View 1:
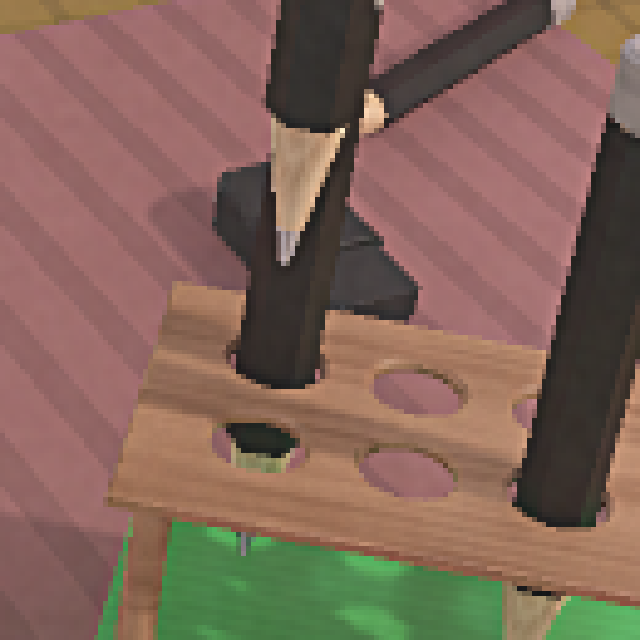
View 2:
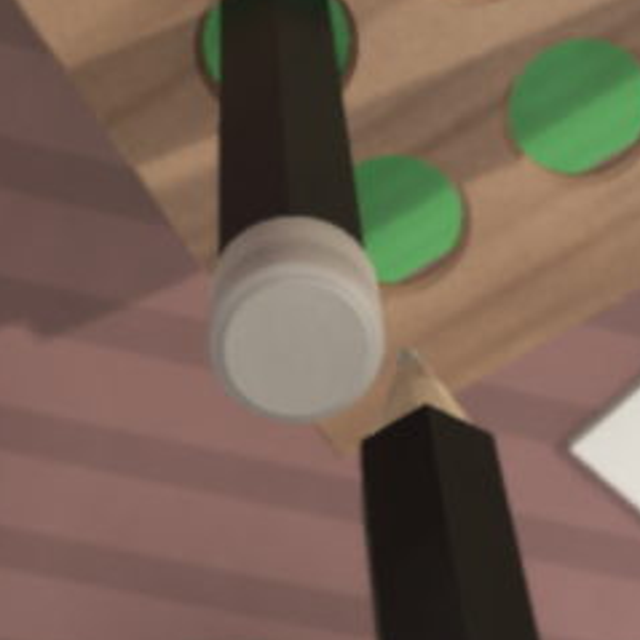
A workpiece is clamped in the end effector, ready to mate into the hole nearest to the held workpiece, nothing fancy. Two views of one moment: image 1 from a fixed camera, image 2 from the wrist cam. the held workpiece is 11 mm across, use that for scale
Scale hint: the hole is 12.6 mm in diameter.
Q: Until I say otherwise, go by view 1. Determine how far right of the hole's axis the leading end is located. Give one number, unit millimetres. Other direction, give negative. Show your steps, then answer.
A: Leading end at [283, 261], hole at [259, 439]
Gap along the axis ≈ 26.2 mm
Pushed straight in, it lands at [253, 439]
Its miss has a component of 6.0 px left
Scale that way ≈ 7.88 px/mm
Offset = 6.0 / 7.88 = 0.8 mm
Answer: -0.8

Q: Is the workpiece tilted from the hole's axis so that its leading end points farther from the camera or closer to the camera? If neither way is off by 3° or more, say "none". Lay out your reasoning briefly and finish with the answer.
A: Leading end at [283, 261]
30 mm back along its center line: [321, 38]
If it were straight, that would be at [322, 38]
The difference has a component of 0.1 px farther from the camera
At about 3.52 px/mm, that's 0.1 / 3.52 = 0.0 mm
Its back end leans asin(0.0 / 30) = 0° that way
Answer: none

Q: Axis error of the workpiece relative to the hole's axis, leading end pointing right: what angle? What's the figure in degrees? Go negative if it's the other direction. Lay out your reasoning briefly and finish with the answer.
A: Leading end at [283, 261]
30 mm back along its center line: [321, 38]
If it were straight, that would be at [322, 38]
The difference has a component of 0.5 px left
At about 8.69 px/mm, that's 0.5 / 8.69 = 0.1 mm
Its back end leans asin(0.1 / 30) = 0° that way
Answer: 0

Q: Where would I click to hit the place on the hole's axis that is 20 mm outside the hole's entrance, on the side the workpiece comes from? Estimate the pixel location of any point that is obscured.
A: [282, 305]

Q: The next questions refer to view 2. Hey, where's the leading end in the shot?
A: [407, 353]

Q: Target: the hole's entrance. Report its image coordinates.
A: [392, 224]

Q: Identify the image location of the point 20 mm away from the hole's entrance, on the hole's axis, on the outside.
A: [408, 314]

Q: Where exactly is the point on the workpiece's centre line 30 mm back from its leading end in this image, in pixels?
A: [438, 537]

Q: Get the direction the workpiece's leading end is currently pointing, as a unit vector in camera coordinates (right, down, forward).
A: [-0.03, -0.49, 0.87]

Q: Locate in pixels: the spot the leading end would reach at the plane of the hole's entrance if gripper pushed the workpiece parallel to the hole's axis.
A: [387, 231]
